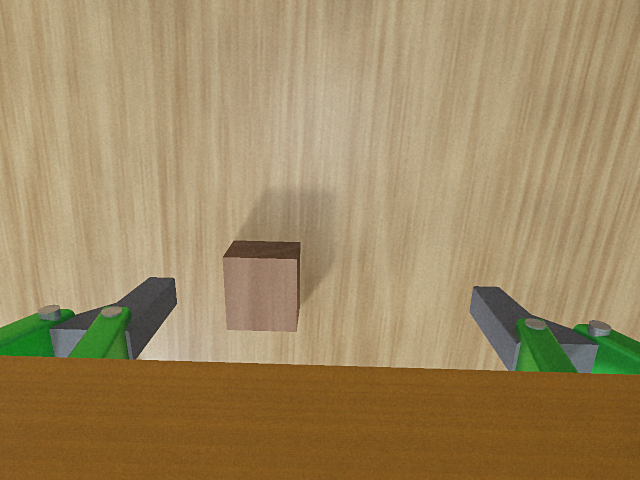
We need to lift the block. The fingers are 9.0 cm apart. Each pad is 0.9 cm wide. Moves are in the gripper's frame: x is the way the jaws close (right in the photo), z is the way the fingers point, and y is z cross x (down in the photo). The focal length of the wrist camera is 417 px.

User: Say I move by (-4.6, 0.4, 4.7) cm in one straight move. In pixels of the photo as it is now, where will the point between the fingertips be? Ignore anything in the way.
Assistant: (214, 250)

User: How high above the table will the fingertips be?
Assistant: 2.6 cm

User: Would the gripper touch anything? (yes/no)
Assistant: no
